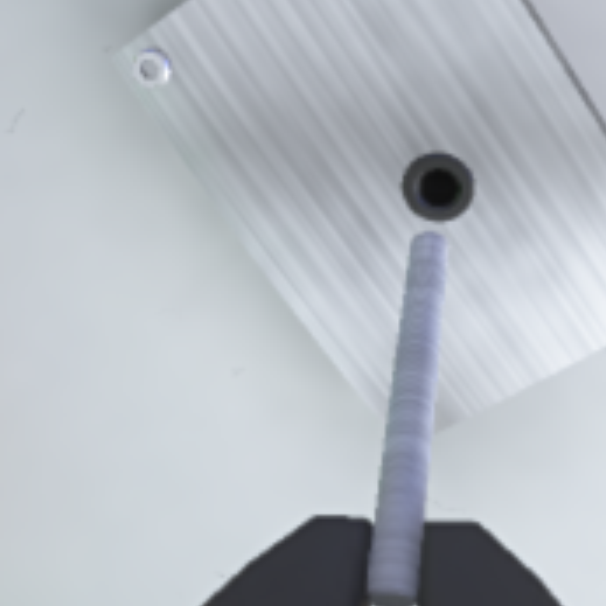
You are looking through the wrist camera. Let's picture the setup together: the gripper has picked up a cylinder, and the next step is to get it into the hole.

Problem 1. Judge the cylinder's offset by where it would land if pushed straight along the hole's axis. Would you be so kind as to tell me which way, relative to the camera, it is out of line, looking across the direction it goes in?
Away from the camera
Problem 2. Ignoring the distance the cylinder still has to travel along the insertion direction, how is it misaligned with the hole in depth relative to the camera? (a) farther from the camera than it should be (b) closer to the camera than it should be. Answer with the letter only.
a
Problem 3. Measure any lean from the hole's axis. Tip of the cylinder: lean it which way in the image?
Right
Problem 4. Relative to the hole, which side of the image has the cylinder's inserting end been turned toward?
Left
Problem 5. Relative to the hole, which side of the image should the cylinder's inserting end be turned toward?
Right
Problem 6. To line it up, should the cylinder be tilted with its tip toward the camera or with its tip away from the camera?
Tilt it 17° with its tip away from the camera.
